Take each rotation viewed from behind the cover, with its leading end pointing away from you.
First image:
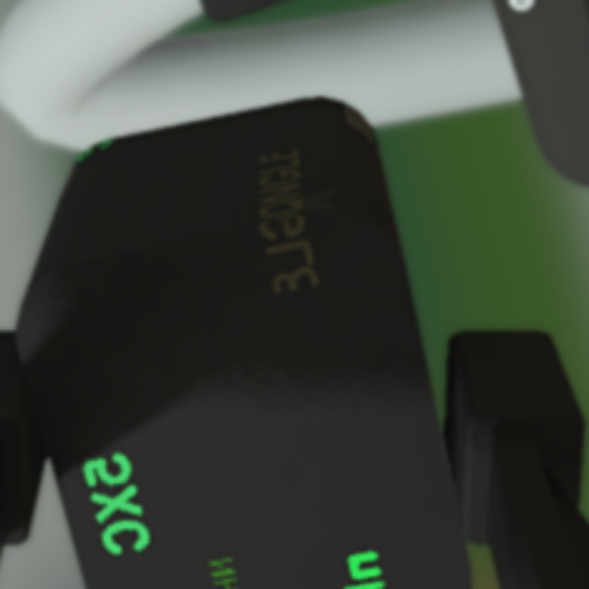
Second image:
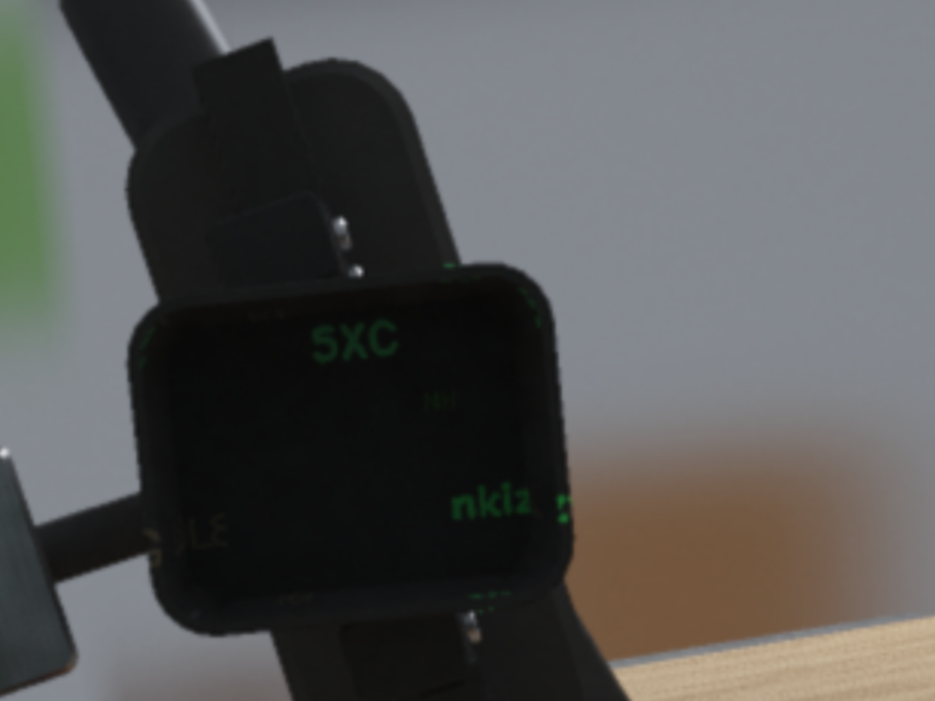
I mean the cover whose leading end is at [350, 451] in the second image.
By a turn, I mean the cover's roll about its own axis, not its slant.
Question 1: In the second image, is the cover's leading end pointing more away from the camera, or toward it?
toward

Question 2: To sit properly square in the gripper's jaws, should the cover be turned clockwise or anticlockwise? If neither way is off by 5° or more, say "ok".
clockwise

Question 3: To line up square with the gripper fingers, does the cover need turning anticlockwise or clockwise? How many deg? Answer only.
clockwise, 12.6°
